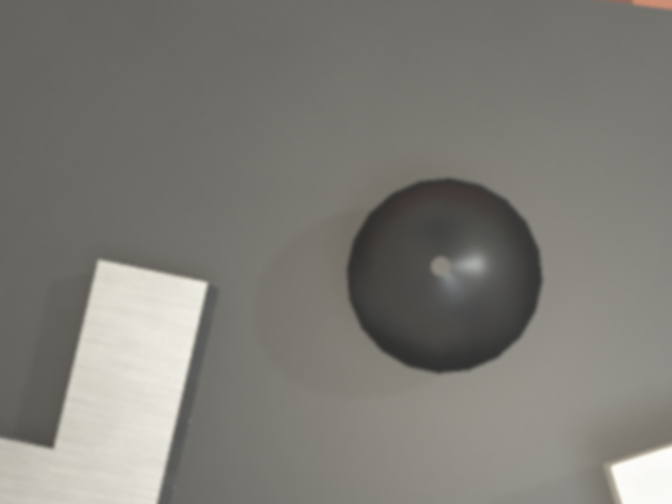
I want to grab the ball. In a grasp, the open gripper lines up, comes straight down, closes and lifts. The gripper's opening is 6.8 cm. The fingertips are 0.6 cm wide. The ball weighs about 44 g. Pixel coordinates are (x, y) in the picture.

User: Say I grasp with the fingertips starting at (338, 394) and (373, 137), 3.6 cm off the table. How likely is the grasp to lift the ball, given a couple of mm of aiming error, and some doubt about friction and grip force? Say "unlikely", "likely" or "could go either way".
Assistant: unlikely
